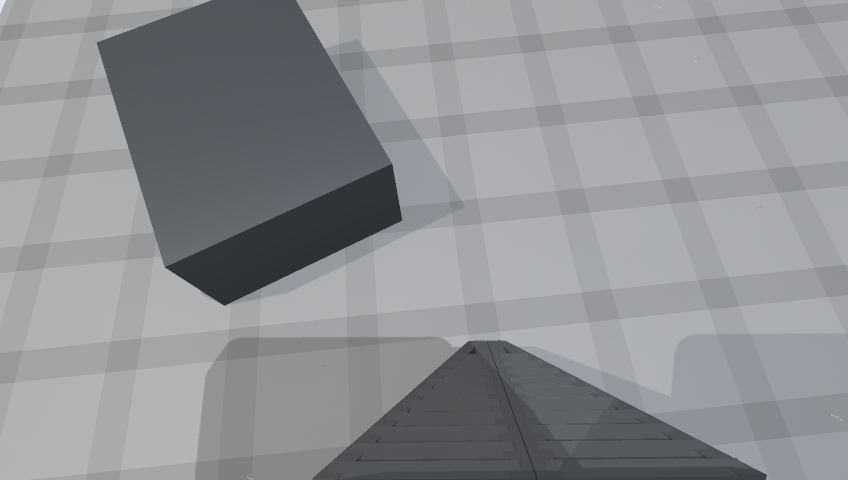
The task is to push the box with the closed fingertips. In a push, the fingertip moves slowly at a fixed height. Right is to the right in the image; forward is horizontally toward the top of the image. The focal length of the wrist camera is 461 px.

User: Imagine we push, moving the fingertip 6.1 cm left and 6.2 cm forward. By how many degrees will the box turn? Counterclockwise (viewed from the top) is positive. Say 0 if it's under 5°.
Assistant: 0

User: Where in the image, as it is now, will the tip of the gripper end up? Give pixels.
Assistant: (292, 180)
